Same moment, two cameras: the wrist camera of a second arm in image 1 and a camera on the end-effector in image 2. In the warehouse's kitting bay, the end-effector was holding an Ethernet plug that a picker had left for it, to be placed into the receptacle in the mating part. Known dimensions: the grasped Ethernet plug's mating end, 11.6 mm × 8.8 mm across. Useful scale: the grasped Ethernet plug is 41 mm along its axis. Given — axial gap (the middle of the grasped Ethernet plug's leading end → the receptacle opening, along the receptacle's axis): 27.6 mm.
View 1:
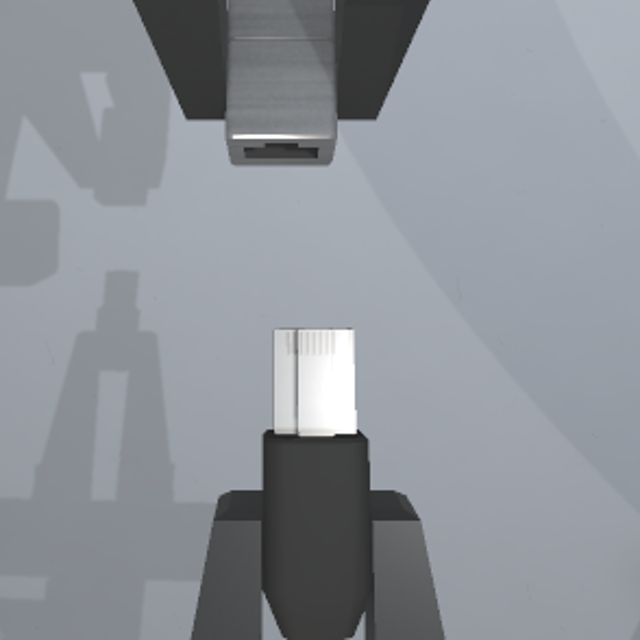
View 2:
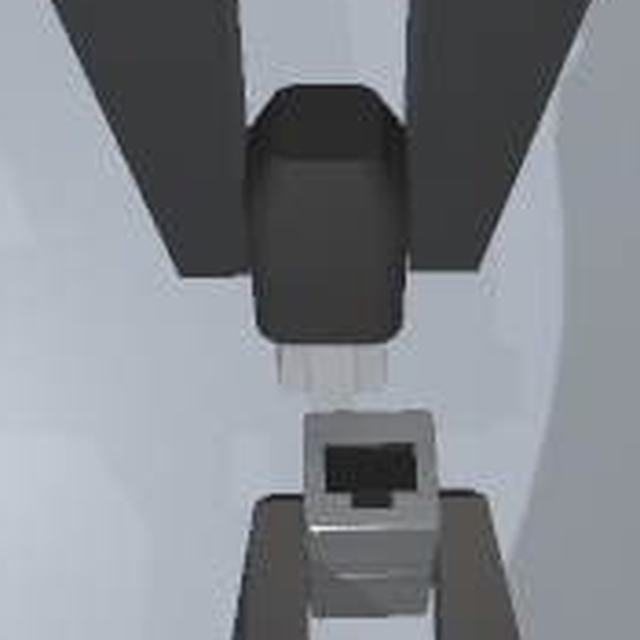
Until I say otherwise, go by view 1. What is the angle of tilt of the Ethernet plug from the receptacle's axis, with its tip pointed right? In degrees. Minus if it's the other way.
0
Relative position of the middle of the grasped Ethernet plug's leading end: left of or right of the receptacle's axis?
Right
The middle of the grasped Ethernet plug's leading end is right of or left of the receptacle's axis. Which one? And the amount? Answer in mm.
5 mm right
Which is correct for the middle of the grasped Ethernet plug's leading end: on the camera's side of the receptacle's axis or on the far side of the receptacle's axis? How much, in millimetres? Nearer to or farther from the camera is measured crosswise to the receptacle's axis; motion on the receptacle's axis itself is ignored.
0 mm
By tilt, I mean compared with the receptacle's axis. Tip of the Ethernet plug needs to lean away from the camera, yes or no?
Yes
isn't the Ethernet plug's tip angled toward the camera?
yes
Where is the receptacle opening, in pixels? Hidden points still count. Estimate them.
[281, 153]
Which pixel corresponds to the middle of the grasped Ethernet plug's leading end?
[312, 328]
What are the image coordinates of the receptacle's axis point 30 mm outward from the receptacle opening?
[281, 344]
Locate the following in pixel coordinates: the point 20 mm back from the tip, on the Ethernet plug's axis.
[314, 469]
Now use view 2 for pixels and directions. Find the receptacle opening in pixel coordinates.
[370, 467]
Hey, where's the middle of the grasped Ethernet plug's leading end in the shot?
[332, 370]
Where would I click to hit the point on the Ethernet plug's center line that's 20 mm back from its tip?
[329, 262]
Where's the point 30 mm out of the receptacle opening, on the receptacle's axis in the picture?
[374, 355]
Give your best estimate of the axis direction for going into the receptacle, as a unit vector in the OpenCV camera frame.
[0.01, 0.52, 0.86]
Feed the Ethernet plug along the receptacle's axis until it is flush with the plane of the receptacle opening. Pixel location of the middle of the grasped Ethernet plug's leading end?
[334, 471]
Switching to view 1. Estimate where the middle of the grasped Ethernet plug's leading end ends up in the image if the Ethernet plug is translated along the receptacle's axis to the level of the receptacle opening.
[310, 152]
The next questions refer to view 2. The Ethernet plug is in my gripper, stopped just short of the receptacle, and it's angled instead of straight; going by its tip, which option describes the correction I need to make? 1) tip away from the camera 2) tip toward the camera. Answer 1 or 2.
1
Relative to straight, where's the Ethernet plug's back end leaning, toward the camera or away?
It's leaning away from the camera.
